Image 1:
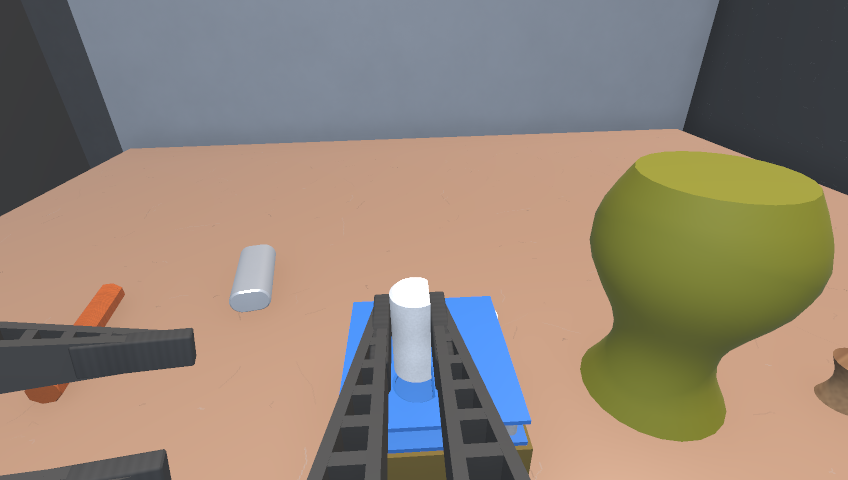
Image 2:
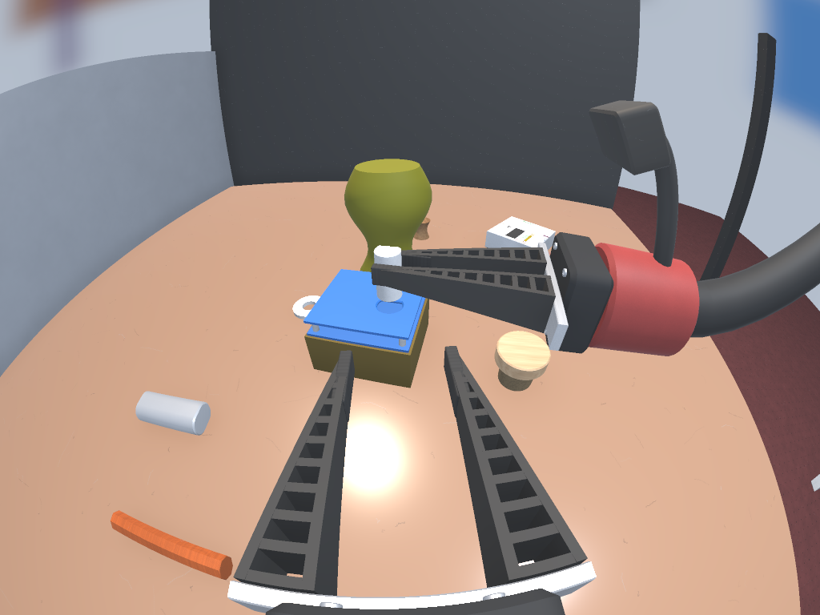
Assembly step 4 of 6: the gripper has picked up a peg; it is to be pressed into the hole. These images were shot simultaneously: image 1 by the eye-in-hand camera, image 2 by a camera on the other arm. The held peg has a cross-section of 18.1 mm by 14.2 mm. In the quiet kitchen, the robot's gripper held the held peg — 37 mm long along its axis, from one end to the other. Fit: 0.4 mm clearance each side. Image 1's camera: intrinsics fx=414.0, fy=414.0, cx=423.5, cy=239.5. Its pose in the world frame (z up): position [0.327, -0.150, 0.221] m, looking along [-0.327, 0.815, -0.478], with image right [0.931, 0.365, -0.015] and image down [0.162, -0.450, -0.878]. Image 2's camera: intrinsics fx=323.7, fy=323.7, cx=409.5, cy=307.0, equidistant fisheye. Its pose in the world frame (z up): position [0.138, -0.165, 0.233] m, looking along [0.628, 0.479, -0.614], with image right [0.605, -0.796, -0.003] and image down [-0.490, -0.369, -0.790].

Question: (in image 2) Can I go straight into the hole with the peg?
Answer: Yes. It's lined up and straight, so push it straight in.
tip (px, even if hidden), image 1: (417, 367)
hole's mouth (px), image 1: (417, 381)
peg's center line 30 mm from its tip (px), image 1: (414, 306)
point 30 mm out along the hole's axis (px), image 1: (416, 324)
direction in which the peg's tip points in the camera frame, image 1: [0.02, 0.88, 0.48]
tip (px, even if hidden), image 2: (389, 295)
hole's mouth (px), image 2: (389, 304)
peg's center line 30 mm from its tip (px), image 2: (387, 259)
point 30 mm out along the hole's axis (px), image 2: (387, 269)
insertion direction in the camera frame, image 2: [0.00, 0.79, 0.61]
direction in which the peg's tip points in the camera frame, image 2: [0.00, 0.79, 0.61]
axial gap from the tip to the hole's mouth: 9 mm
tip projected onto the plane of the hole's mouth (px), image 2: (390, 305)
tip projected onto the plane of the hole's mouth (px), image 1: (417, 382)
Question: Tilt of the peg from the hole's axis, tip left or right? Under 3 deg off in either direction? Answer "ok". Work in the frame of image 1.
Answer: ok
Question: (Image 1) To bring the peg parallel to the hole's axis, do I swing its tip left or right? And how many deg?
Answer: 0 deg
